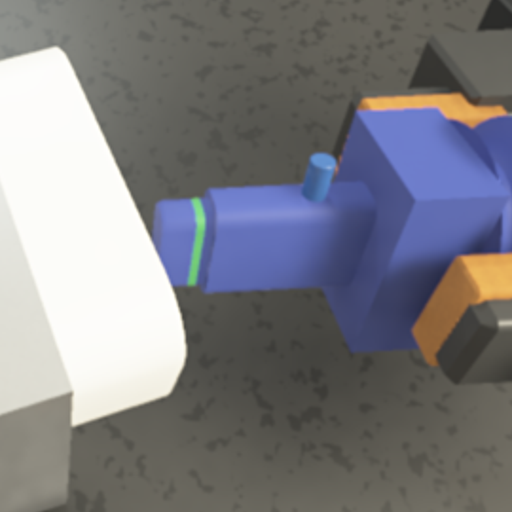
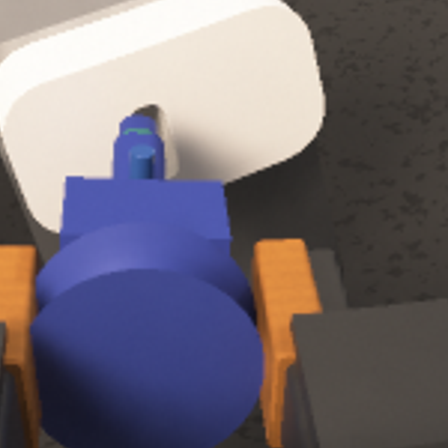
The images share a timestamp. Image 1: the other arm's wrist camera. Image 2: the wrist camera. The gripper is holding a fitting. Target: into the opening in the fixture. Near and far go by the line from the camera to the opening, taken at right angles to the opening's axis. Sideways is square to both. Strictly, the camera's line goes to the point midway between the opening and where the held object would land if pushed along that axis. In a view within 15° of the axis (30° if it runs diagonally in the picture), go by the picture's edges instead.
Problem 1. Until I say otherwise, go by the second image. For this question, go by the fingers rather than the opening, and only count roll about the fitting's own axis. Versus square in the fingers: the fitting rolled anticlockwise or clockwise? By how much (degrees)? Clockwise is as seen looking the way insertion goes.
clockwise, 4°
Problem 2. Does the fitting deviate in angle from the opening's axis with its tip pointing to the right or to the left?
right
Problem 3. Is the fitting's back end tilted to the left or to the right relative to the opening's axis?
left
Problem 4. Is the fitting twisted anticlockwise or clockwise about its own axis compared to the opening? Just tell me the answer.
clockwise
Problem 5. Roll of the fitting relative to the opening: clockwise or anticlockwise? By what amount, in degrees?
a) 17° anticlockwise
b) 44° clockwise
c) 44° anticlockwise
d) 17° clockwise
d
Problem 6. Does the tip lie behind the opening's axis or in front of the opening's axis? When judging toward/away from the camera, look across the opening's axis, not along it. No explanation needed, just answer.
in front
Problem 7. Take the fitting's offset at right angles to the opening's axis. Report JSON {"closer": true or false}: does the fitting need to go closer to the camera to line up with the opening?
{"closer": false}
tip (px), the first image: [155, 244]
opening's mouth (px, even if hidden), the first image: [113, 242]
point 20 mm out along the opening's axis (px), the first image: [217, 211]
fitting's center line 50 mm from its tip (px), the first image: [447, 230]
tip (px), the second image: [136, 152]
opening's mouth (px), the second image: [154, 144]
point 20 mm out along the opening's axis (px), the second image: [186, 197]
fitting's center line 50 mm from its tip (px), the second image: [140, 343]
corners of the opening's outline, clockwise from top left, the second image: [125, 113], [161, 100], [182, 173], [148, 185]
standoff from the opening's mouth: 5.9 mm
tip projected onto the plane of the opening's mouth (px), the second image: [128, 137]
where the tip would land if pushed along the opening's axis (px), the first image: [123, 254]
